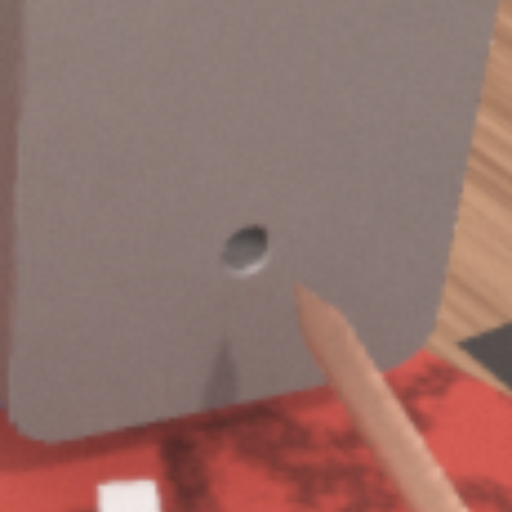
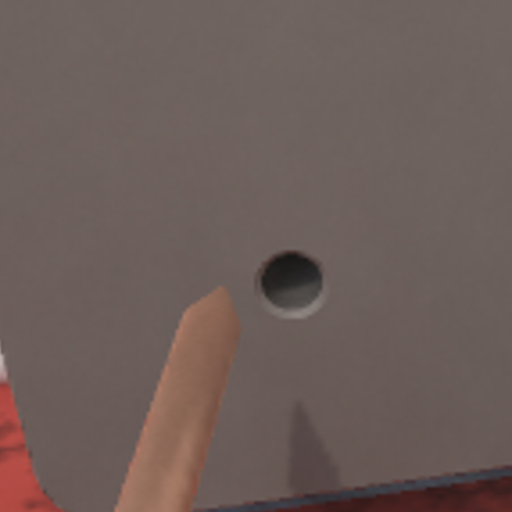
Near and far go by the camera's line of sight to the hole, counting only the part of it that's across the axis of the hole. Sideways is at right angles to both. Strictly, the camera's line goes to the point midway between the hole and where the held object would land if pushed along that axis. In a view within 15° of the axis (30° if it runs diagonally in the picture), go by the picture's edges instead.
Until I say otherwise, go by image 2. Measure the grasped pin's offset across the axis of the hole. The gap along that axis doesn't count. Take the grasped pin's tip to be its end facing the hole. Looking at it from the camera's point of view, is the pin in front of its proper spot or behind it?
front

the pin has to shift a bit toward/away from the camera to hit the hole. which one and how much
away, 9 mm

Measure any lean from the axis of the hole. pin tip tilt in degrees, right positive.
6

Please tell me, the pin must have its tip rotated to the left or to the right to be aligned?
To the left.

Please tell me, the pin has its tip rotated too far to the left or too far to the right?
Too far to the right.

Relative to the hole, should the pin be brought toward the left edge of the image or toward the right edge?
It should be brought toward the right edge.

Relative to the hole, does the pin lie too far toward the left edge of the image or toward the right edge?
It lies too far toward the left edge.

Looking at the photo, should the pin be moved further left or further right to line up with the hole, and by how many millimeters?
Further right, 7 mm
